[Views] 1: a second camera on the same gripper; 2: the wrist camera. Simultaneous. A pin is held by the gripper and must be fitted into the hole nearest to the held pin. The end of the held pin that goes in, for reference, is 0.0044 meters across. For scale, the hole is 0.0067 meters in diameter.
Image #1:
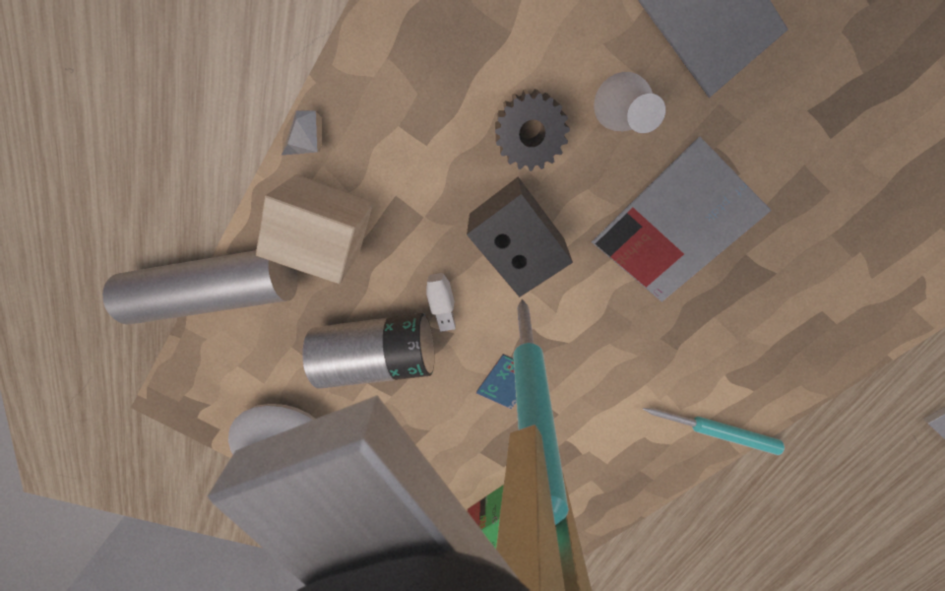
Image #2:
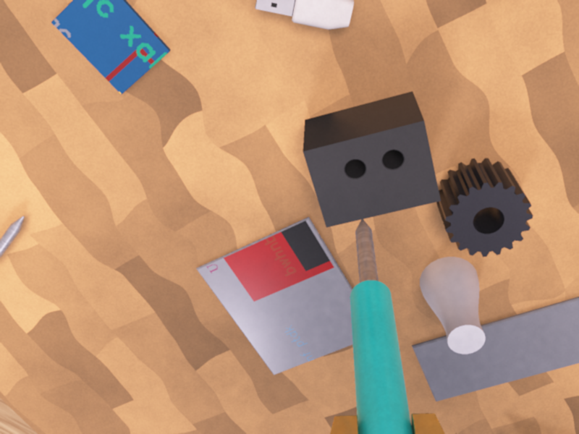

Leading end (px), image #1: [522, 299]
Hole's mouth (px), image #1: [519, 262]
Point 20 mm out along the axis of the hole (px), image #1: [521, 282]
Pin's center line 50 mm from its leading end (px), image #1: [531, 386]
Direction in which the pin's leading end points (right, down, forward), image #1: [0.05, -0.49, 0.87]
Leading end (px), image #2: [362, 220]
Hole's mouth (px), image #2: [355, 169]
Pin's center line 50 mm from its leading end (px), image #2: [375, 339]
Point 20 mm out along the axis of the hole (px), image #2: [358, 198]
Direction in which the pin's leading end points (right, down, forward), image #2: [0.05, -0.49, 0.87]
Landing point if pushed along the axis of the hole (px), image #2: [356, 167]
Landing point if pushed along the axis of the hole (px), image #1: [517, 262]

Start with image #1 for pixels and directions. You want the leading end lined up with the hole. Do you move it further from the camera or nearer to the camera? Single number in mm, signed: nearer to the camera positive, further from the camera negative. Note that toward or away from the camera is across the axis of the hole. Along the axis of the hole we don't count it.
-0.2

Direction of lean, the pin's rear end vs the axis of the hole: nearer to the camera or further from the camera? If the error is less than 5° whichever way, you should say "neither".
neither

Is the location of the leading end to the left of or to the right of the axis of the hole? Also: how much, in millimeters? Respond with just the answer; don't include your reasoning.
Left, 0.6 mm
